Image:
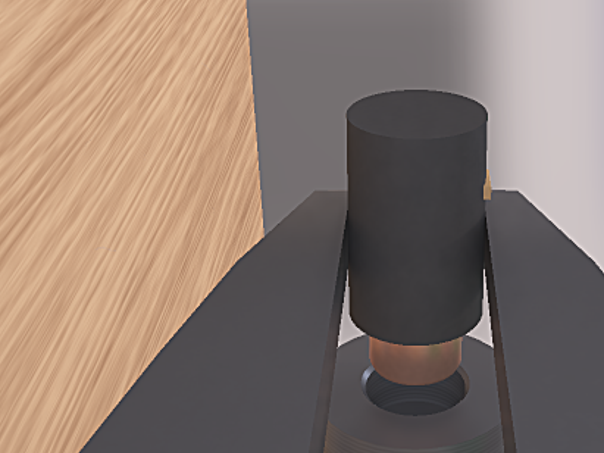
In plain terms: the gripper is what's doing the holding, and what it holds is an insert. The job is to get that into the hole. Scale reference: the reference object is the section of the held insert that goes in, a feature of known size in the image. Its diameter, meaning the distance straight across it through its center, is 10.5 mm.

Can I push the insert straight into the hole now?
Yes. It's lined up and straight, so slide it straight in.

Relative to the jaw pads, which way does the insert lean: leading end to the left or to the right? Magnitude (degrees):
0.4° left

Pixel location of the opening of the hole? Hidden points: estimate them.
[415, 382]

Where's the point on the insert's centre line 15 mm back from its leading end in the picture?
[416, 240]

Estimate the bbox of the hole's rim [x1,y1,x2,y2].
[365, 354, 465, 412]

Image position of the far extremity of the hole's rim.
[415, 353]

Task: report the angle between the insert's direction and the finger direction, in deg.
90.4

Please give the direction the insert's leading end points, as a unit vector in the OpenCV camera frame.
[-0.01, 0.96, 0.27]

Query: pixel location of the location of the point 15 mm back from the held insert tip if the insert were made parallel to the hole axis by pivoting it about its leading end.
[416, 240]

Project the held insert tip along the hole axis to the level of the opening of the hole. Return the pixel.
[415, 381]
